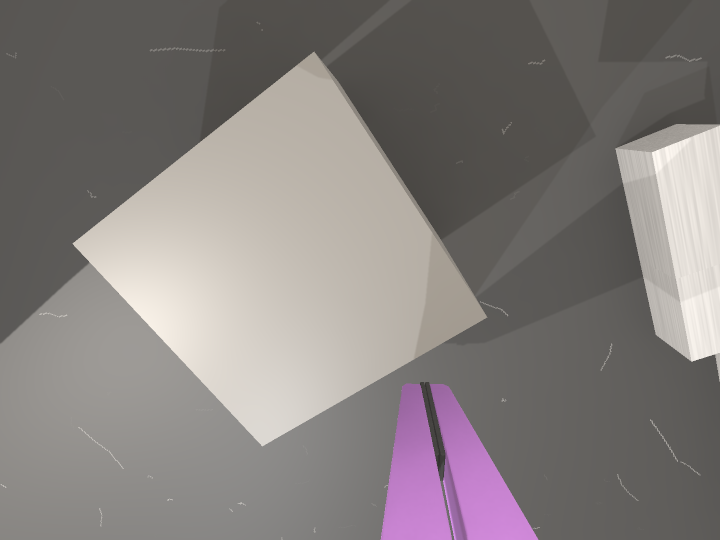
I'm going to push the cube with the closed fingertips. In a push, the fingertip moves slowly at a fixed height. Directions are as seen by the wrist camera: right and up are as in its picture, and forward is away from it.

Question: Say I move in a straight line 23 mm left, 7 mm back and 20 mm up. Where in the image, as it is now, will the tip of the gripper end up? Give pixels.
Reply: (317, 304)

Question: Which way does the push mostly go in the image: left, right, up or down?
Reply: left

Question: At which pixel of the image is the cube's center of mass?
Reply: (305, 241)

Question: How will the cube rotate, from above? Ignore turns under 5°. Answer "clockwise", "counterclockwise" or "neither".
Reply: clockwise

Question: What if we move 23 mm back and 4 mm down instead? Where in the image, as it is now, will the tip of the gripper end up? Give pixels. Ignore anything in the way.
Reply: (444, 458)

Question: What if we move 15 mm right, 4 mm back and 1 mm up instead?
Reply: (496, 392)

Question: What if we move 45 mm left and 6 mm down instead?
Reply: (222, 420)

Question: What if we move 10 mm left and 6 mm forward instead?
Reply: (378, 385)

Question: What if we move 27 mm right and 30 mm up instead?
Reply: (545, 260)
